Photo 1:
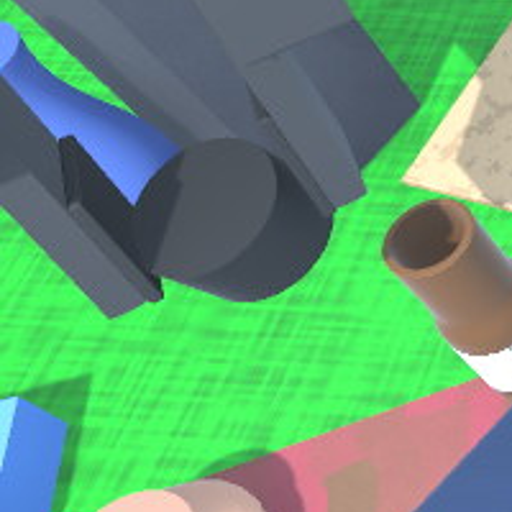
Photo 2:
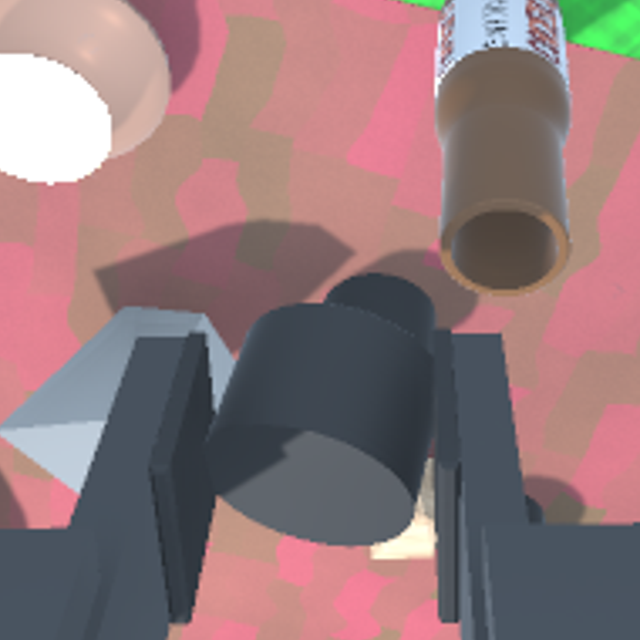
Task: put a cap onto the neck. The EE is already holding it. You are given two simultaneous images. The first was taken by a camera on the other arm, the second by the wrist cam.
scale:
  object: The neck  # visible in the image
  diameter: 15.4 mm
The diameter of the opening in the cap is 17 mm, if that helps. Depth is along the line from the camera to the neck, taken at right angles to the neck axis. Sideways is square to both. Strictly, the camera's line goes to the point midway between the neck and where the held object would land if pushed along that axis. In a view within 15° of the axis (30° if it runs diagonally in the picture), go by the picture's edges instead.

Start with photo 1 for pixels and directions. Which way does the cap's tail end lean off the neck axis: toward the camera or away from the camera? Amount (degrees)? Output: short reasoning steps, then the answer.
Leading end at (267, 234)
10 mm back along its center line: (224, 215)
If it were straight, that would be at (233, 203)
The difference has a component of 4.0 px toward the camera
At about 5.0 px/mm, that's 4.0 / 5.0 = 0.8 mm
Its tail end leans asin(0.8 / 10) = 5° that way, so its leading end points away from the camera
=> 5° toward
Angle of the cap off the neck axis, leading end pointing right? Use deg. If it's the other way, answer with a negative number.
11
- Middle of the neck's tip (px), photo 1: (427, 236)
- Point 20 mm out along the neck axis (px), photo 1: (376, 178)
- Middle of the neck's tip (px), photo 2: (504, 251)
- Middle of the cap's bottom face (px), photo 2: (344, 366)
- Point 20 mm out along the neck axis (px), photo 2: (506, 378)
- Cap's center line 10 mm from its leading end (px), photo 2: (318, 447)
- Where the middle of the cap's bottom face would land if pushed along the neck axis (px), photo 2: (359, 242)
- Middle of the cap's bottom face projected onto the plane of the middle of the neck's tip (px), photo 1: (326, 289)
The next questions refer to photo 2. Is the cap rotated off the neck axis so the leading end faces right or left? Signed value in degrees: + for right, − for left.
9
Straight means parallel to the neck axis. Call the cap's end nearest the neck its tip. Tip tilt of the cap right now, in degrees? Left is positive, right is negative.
-9°
